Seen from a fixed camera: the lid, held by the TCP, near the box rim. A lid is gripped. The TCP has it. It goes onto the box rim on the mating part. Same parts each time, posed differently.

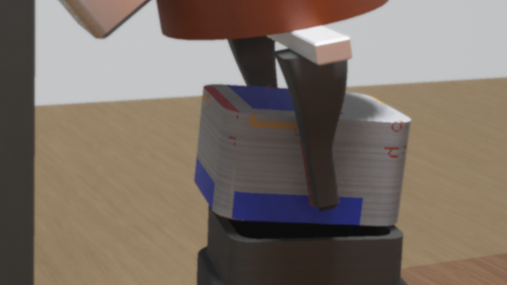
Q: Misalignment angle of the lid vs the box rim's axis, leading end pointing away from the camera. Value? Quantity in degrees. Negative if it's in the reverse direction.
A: -1
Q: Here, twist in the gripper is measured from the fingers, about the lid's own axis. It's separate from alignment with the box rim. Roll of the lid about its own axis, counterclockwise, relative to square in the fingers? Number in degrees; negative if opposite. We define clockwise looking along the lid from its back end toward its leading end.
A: 0
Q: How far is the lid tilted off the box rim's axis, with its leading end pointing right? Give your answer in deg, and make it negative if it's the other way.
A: -4
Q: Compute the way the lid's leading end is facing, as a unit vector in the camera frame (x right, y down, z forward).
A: [-0.08, 0.99, 0.14]

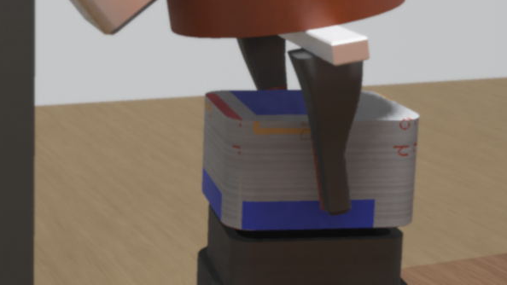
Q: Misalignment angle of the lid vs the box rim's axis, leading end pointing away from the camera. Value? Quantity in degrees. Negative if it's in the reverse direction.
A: 0
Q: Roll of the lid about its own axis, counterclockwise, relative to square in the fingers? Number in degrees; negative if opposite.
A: 0
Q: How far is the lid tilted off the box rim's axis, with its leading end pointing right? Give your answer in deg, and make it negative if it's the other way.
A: 0
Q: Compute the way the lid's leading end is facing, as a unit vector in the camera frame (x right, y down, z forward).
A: [-0.02, 0.99, 0.15]

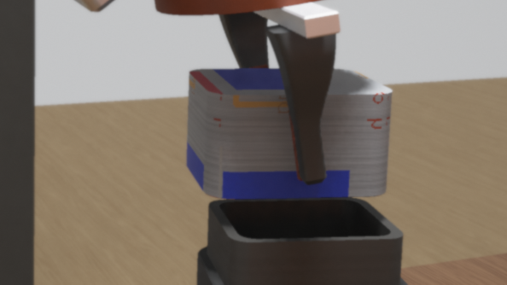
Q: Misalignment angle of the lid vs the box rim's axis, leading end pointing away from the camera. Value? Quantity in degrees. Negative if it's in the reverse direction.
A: 0
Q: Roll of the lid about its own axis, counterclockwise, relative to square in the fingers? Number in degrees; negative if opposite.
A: 0
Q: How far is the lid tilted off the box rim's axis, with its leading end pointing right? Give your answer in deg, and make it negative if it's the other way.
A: 0
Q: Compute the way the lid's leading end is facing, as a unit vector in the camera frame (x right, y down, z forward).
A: [-0.02, 0.99, 0.15]

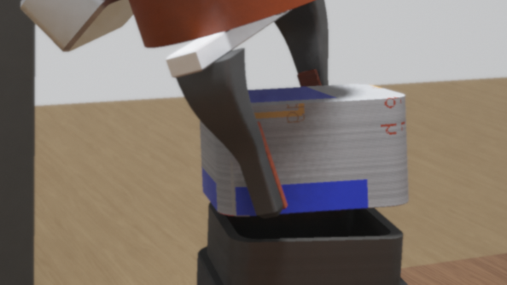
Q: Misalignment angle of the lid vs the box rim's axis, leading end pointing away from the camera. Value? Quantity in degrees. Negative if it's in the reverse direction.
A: -5
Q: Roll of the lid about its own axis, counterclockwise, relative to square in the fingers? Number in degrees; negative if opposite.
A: 32
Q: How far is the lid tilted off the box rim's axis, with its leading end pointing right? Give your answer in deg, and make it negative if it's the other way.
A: 5
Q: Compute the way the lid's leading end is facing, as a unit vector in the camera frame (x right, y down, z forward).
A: [0.05, 1.00, 0.05]

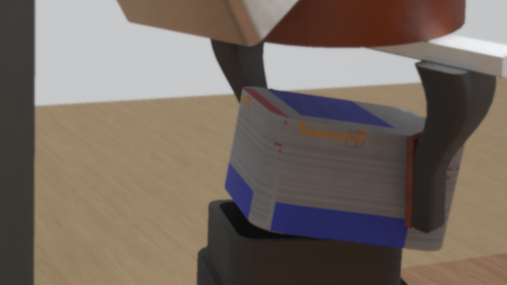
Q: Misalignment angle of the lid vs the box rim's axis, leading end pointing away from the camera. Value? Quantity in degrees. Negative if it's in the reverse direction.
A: -2
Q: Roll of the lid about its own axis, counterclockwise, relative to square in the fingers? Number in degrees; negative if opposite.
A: -30
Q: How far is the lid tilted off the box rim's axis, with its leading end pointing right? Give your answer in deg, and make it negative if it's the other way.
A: -8
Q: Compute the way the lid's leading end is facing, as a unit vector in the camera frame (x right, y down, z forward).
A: [-0.17, 0.98, 0.13]

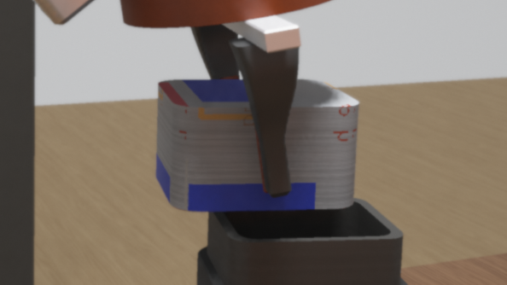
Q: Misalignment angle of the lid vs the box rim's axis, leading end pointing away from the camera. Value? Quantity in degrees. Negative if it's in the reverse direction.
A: 0
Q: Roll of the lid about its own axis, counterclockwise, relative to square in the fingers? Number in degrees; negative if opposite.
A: 0
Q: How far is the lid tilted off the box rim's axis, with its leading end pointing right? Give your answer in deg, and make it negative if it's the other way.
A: 0
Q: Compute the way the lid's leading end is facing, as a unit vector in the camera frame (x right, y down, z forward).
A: [-0.02, 0.99, 0.15]

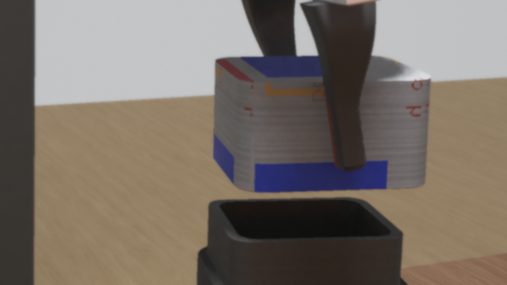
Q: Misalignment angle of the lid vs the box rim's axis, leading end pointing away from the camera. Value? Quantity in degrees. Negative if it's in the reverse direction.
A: 0
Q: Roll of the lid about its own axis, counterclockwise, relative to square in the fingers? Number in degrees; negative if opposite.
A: 0
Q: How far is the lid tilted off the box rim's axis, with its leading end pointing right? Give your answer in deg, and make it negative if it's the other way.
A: 1
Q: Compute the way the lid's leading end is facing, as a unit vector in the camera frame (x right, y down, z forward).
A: [-0.01, 0.99, 0.15]

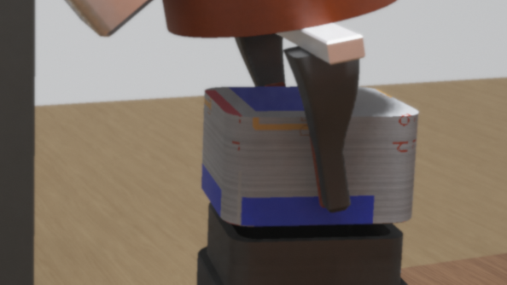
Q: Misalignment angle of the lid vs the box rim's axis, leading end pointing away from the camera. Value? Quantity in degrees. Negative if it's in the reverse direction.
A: 0
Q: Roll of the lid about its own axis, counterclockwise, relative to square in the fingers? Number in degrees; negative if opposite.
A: 0
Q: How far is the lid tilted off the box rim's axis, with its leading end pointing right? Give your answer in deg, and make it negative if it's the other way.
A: 0
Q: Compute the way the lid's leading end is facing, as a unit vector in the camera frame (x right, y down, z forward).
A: [-0.02, 0.99, 0.14]
